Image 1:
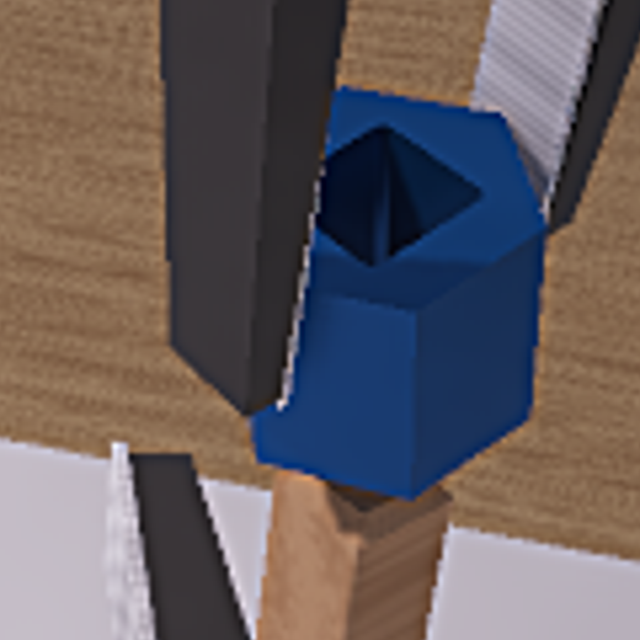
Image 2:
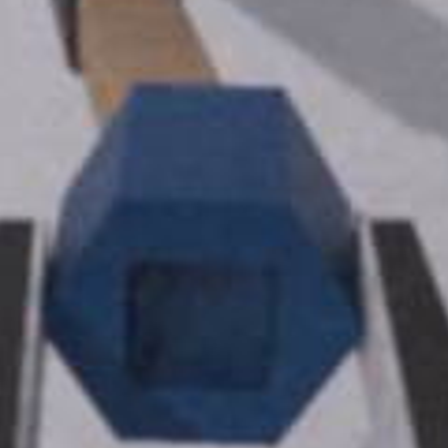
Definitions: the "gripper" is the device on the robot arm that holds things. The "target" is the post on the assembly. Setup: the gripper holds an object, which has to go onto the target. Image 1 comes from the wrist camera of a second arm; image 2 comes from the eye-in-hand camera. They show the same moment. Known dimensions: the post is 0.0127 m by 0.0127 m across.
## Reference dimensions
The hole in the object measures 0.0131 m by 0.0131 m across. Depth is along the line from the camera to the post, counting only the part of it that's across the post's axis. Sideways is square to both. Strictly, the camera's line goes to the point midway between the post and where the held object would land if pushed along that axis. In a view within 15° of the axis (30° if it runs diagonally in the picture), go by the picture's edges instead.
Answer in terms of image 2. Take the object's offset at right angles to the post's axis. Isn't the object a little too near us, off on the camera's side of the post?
Yes
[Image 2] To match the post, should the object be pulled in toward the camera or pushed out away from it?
Pushed out
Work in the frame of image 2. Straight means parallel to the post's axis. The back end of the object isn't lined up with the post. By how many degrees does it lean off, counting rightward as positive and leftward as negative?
-11.2°
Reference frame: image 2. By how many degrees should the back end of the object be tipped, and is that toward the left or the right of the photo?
11.2°, toward the right.
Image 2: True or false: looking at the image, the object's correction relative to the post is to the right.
False
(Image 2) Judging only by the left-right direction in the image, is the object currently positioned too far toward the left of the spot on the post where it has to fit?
No
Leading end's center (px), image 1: (376, 385)
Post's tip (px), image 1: (365, 472)
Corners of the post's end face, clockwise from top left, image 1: (288, 463), (368, 423), (444, 480), (362, 523)
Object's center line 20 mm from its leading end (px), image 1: (377, 232)
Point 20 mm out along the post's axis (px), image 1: (391, 306)
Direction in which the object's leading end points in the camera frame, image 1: [0.16, 0.64, 0.75]
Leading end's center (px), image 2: (206, 197)
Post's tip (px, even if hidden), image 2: (181, 171)
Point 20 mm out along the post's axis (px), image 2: (213, 257)
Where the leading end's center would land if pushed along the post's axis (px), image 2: (191, 159)
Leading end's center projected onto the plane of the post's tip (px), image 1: (364, 460)
